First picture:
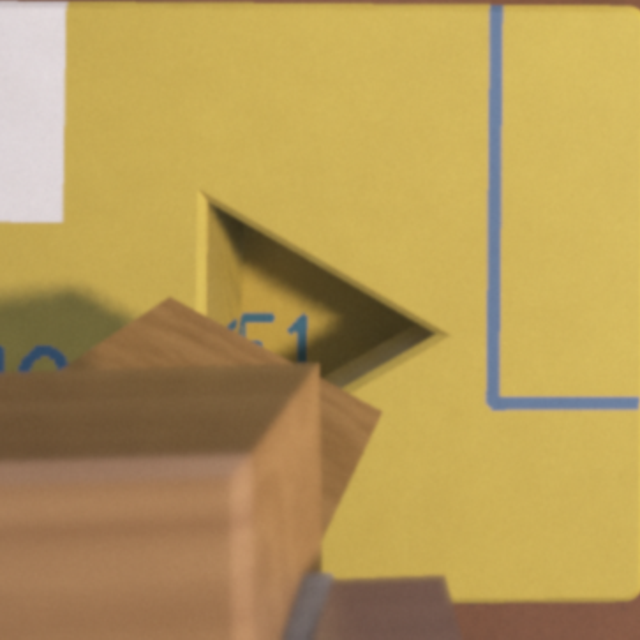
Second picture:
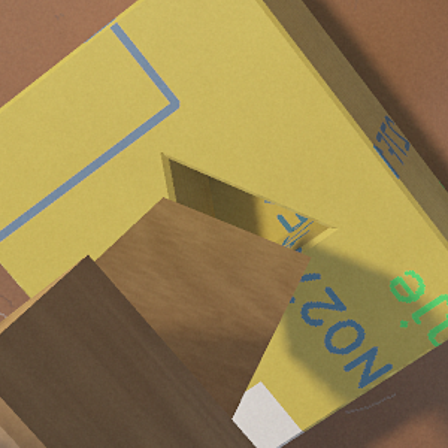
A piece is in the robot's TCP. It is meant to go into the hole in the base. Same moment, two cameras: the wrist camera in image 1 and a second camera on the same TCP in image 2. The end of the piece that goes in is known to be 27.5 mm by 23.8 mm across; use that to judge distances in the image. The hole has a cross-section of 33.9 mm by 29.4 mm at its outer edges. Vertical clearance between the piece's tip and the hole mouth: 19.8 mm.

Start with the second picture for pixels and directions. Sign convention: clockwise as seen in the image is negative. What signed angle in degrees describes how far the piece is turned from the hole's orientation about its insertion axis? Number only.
1.5
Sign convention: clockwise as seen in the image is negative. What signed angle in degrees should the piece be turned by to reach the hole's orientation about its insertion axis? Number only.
-1.5
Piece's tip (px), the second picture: (222, 266)
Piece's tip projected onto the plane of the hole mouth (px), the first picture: (278, 375)
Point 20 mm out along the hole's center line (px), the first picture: (245, 372)
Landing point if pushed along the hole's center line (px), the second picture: (250, 225)
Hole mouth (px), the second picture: (230, 238)
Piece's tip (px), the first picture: (242, 416)
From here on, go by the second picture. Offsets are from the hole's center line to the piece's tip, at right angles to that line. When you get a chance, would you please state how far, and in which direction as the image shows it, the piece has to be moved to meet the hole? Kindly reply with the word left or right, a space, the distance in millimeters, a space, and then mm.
left 4.2 mm
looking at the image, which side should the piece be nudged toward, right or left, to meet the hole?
left
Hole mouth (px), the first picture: (281, 335)
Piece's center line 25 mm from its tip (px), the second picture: (174, 334)
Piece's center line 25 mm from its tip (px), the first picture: (184, 485)
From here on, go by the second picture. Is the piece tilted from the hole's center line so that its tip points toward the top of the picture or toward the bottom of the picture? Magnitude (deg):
0.5° down
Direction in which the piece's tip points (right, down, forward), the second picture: [0.07, -0.21, 0.98]
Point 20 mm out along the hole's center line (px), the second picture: (199, 281)
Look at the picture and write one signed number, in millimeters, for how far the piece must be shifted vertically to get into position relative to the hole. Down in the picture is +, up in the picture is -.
+2.7 mm
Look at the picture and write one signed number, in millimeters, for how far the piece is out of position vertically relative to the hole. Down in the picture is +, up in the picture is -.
-2.7 mm
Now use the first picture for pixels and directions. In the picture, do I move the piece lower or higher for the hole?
Move it higher in the picture.
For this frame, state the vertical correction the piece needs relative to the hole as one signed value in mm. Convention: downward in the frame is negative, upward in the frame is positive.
+5.0 mm
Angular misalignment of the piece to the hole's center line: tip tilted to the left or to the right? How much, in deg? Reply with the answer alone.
0.5° left
